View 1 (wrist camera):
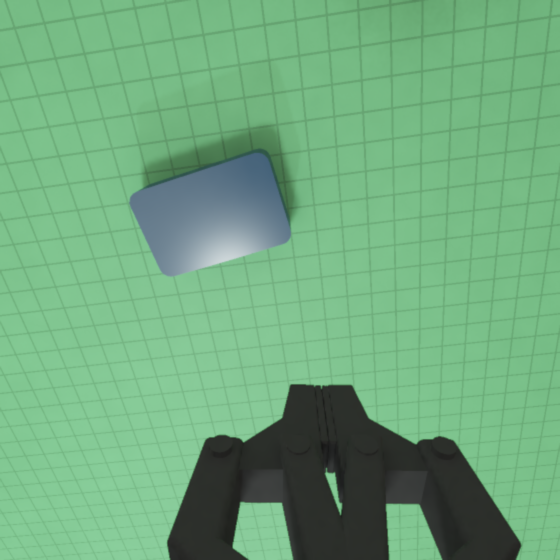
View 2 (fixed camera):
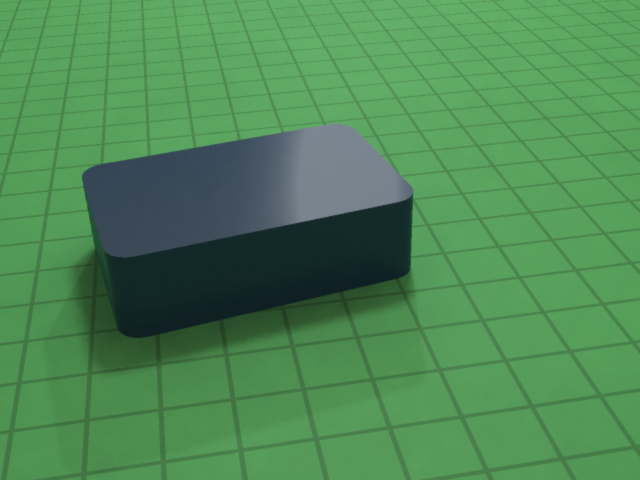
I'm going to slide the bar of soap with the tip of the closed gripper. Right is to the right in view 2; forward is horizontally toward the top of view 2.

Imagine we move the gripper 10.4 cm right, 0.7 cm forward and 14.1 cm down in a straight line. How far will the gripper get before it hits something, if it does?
All the way
